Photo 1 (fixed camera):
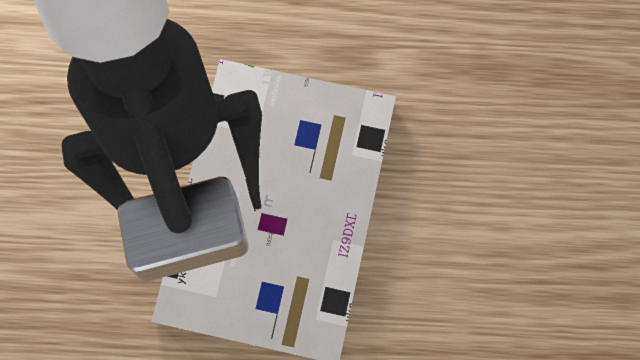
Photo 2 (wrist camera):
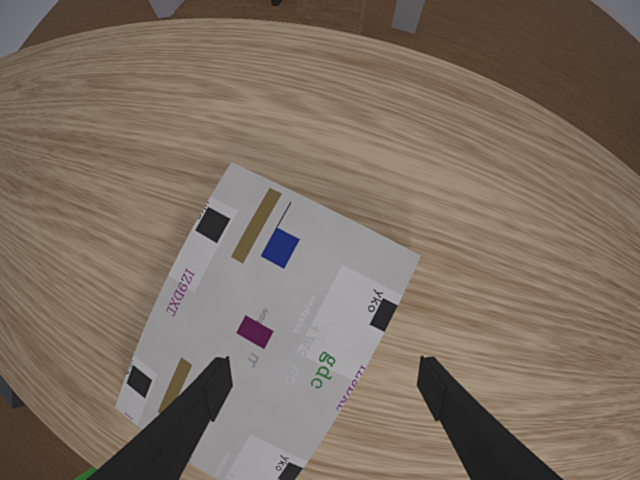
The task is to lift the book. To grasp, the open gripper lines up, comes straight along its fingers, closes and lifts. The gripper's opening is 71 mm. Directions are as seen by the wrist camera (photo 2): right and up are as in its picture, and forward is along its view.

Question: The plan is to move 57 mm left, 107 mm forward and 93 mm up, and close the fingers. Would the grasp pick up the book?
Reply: No.

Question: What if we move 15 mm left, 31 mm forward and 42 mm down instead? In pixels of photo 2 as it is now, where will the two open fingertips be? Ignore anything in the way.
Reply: (228, 413) and (363, 418)

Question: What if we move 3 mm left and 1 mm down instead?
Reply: (224, 373) and (410, 374)
